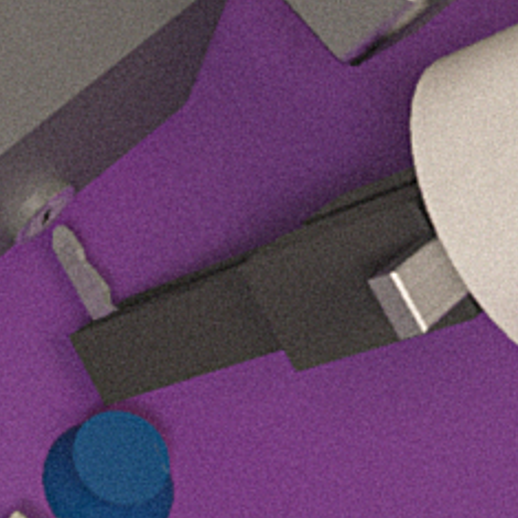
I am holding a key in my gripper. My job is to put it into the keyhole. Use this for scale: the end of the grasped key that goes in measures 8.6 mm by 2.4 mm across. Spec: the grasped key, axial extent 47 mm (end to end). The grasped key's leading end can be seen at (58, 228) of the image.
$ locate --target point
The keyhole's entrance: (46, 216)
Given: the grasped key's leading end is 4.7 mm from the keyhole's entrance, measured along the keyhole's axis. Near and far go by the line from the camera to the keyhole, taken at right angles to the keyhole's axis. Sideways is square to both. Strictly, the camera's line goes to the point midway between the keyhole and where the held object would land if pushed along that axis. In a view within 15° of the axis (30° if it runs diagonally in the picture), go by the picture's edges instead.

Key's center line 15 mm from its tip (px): (85, 275)
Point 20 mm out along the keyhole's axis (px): (100, 268)
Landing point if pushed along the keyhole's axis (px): (46, 216)

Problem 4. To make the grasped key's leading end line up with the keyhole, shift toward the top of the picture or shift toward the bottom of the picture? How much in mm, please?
0 mm

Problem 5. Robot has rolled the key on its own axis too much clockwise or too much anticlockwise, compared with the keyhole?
clockwise

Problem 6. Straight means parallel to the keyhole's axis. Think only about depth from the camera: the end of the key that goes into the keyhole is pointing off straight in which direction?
Away from the camera

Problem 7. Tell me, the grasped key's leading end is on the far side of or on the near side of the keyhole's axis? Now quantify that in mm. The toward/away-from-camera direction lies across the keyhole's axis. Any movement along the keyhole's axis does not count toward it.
Unclear from this view: probably between 8 mm to the near side and 3 mm to the far side. I'd look again from closer, or from another side.
